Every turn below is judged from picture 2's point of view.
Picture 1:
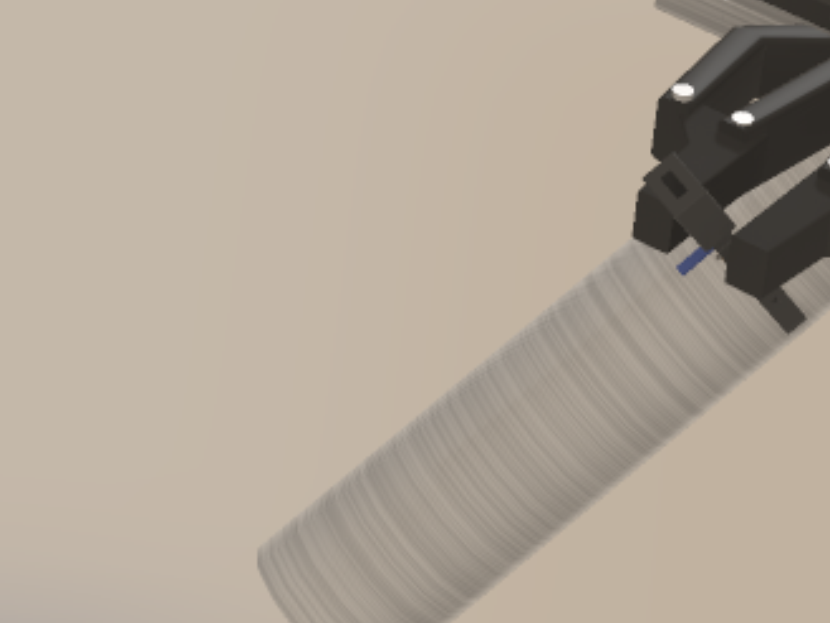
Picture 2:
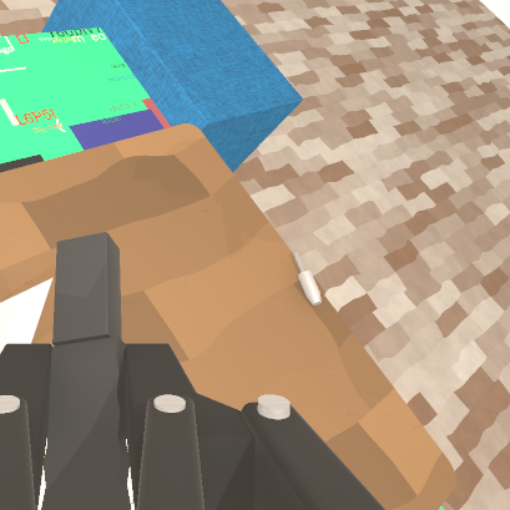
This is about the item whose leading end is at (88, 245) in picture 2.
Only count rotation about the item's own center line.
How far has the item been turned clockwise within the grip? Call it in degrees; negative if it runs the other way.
-22
